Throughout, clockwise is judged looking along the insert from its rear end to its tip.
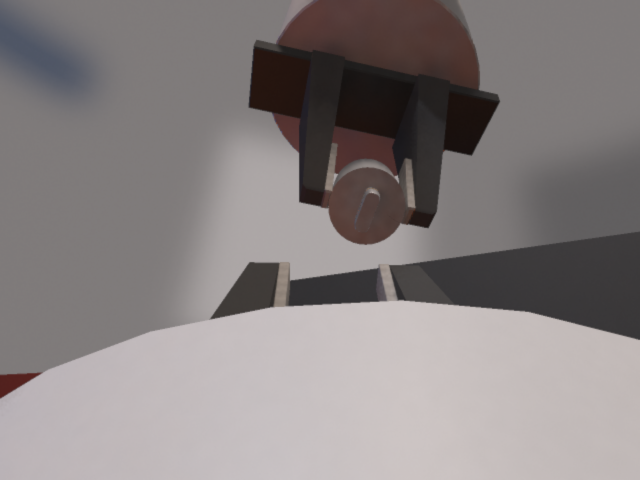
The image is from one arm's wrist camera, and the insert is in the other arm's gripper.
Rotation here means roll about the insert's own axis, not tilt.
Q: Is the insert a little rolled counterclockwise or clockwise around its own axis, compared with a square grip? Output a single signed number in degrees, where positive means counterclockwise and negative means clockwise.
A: 7
